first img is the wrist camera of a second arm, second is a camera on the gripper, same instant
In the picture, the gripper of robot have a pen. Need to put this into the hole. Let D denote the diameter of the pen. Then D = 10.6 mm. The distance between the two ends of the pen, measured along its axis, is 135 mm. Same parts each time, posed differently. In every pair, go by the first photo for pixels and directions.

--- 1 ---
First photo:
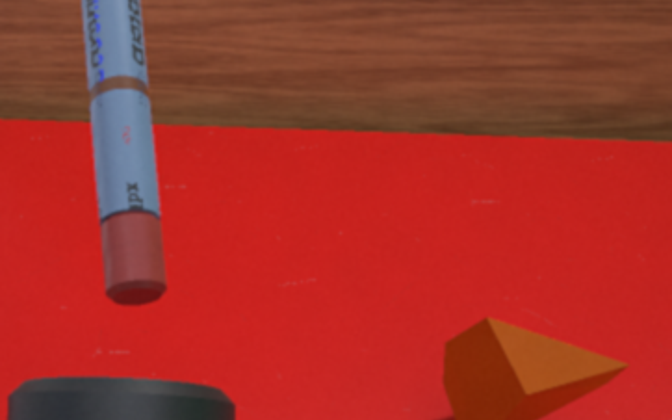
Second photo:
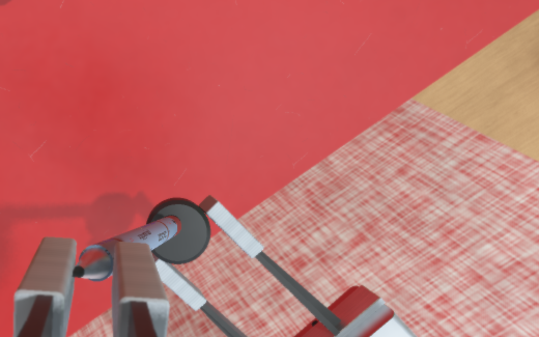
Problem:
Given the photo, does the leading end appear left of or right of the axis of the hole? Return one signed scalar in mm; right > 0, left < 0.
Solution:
+1.2
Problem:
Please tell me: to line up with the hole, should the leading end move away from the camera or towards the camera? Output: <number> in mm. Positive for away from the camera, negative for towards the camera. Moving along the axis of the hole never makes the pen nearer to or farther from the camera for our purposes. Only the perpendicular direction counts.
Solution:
-1.1
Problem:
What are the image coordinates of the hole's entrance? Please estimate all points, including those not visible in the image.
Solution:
[125, 390]

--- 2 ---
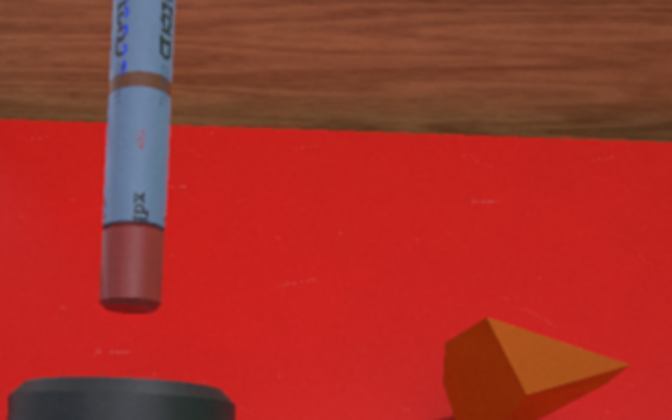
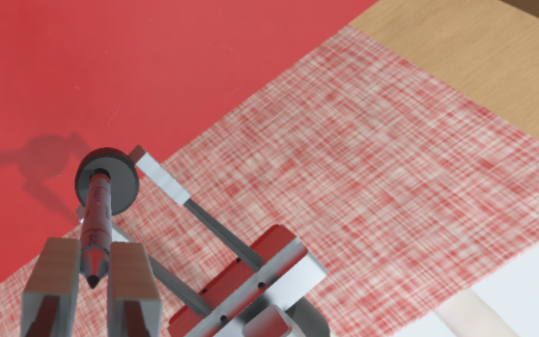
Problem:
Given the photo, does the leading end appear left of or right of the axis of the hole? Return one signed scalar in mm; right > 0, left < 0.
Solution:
+0.2
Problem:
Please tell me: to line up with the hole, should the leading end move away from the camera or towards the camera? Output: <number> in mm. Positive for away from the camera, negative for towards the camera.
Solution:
+0.1
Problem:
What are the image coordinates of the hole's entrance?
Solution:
[125, 390]

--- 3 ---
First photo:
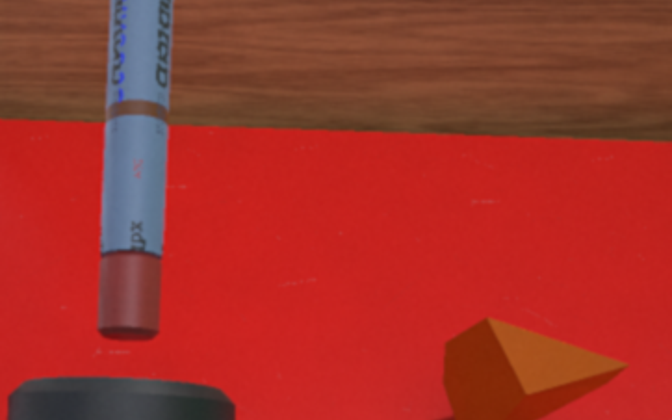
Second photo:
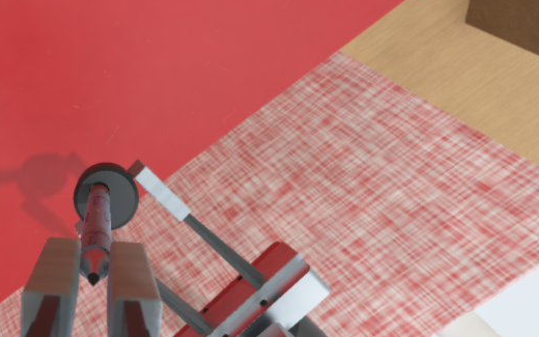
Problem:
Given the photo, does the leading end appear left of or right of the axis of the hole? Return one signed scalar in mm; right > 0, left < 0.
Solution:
0.0
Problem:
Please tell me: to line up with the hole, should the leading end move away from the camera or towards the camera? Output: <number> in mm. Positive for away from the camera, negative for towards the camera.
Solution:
0.0
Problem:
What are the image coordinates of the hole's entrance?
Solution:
[125, 390]

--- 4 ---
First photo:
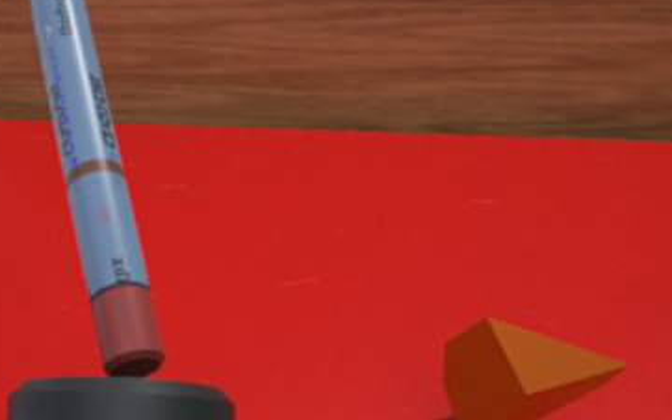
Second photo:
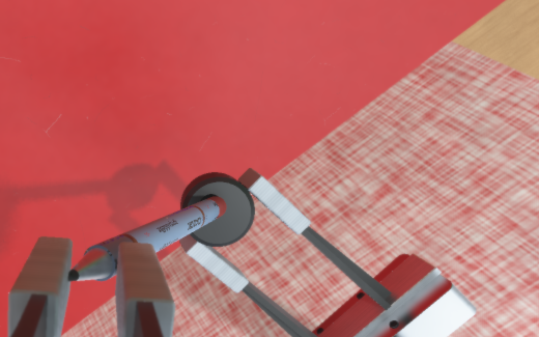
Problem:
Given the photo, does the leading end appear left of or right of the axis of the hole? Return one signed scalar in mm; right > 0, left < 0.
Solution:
+1.5
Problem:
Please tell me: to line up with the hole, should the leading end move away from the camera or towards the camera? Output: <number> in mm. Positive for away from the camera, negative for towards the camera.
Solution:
+1.8
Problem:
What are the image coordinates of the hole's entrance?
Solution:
[125, 390]
